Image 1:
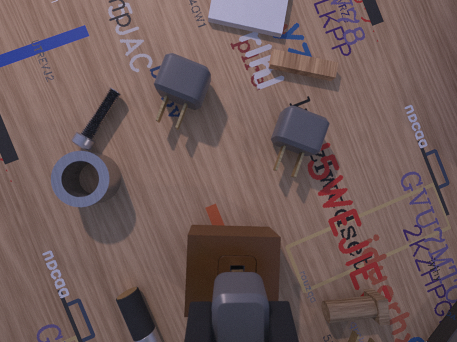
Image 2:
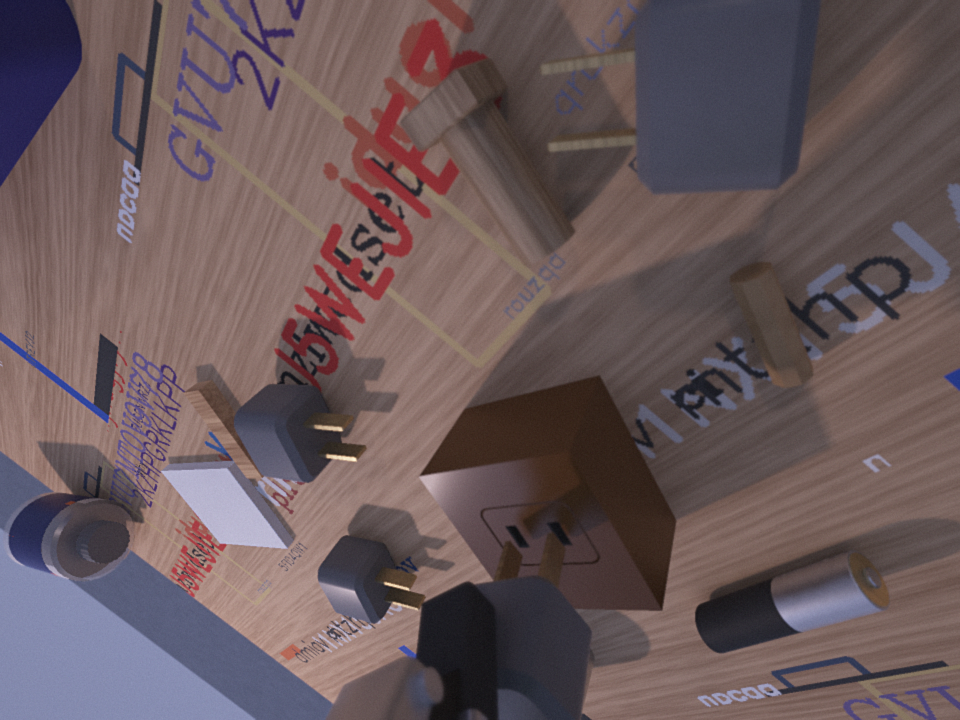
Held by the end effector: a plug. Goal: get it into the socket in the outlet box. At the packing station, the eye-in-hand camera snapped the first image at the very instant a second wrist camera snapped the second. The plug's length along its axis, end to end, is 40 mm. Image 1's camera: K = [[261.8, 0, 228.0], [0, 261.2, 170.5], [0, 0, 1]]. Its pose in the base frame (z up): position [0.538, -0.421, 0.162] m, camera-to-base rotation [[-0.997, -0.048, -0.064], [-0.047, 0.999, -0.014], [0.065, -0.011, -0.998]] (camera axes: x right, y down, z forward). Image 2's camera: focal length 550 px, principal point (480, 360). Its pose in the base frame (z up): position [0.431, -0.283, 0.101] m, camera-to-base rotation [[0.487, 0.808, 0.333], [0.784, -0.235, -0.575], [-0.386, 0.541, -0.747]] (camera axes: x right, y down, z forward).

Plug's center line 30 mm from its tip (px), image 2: (505, 662)
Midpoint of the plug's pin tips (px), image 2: (535, 543)
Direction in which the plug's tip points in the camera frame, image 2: [0.28, -0.56, 0.77]
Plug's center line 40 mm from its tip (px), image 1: (240, 331)
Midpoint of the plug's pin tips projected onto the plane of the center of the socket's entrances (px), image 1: (236, 279)
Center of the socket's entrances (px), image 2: (538, 535)
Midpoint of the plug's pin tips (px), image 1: (237, 281)
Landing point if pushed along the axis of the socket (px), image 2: (538, 535)
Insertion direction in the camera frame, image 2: [0.39, -0.54, 0.75]

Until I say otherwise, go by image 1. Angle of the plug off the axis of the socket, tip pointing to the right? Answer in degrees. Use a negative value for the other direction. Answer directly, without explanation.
5

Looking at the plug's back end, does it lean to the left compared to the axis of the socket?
Yes
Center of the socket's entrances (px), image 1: (236, 279)
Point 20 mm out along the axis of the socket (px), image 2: (511, 604)
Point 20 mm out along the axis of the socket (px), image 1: (240, 296)
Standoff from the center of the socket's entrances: 3 mm

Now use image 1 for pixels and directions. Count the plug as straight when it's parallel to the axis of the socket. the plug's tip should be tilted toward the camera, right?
no

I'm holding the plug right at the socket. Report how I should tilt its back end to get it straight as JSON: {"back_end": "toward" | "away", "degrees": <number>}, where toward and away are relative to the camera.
{"back_end": "toward", "degrees": 4}
